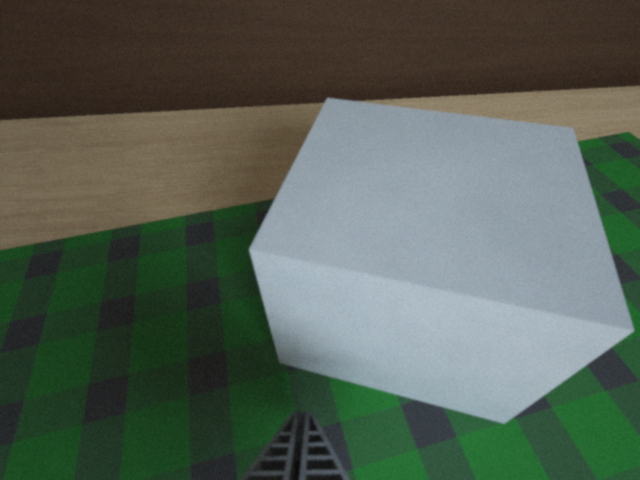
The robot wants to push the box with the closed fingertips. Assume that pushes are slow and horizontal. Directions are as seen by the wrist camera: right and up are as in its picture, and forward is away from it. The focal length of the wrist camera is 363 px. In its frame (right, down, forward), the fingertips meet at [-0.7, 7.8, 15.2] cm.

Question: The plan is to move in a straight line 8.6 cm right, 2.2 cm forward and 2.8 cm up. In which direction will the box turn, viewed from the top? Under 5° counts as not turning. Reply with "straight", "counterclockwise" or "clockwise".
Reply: counterclockwise

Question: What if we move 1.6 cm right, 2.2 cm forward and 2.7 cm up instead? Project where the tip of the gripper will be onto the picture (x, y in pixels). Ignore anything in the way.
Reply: [339, 345]

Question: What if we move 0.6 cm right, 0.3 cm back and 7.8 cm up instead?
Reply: [318, 241]
